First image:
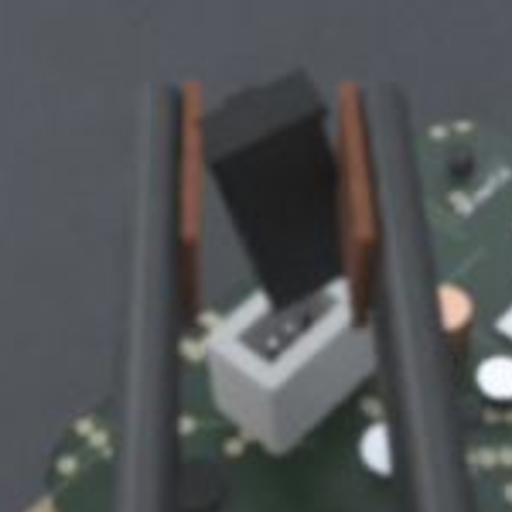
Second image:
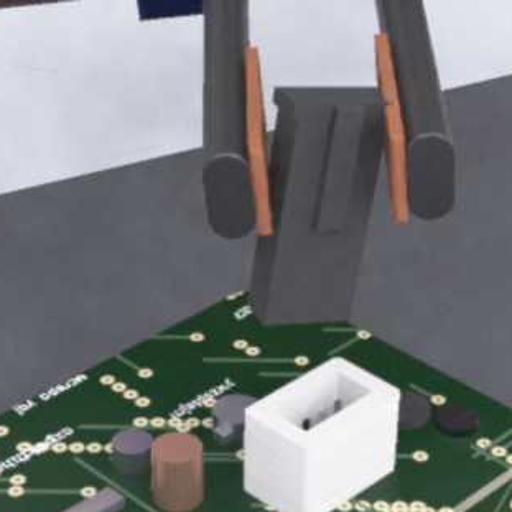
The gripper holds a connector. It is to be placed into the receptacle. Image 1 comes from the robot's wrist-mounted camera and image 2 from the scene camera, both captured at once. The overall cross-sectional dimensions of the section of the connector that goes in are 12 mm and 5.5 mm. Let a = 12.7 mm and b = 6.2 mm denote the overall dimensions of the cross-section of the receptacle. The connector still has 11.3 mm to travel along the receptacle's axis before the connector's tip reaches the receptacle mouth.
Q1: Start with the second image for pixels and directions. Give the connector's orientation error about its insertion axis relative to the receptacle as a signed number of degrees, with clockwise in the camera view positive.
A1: 22°
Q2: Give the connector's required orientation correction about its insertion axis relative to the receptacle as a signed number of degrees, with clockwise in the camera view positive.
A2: -22°
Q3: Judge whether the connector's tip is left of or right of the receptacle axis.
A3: left
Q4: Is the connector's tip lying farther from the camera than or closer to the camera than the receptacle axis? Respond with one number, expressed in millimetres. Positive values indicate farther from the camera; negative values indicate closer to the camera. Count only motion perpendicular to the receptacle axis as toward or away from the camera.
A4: 2.8
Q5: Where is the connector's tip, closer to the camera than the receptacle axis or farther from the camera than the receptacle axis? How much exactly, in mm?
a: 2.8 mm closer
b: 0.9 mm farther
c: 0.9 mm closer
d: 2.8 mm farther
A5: d
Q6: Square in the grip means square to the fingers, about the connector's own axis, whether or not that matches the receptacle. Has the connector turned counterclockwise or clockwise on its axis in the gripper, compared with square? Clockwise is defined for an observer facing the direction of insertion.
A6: counterclockwise
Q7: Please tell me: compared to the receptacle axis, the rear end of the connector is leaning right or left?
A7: right
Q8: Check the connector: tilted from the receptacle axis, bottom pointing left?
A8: yes
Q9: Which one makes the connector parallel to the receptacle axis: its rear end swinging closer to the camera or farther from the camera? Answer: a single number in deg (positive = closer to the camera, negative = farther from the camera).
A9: 7
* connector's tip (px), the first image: x=311, y=274
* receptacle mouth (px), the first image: x=288, y=319
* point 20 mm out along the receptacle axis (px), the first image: x=274, y=204
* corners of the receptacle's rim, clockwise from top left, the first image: x=233, y=338, x=305, y=275, x=342, y=301, x=270, y=365
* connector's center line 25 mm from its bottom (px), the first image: x=263, y=139
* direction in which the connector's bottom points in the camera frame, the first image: [0.24, 0.68, 0.70]
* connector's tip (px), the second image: x=297, y=314
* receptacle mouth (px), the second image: x=322, y=401
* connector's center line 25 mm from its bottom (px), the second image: x=330, y=127
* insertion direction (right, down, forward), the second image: [0.00, 0.81, 0.58]
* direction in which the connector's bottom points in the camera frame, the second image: [-0.14, 0.87, 0.48]
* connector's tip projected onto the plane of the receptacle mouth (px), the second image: x=295, y=387
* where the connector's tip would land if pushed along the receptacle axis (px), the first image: x=318, y=337
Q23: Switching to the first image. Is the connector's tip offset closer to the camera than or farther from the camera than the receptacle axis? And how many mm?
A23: closer, 3.2 mm
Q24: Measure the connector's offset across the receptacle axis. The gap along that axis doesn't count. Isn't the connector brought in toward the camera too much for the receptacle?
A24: Yes
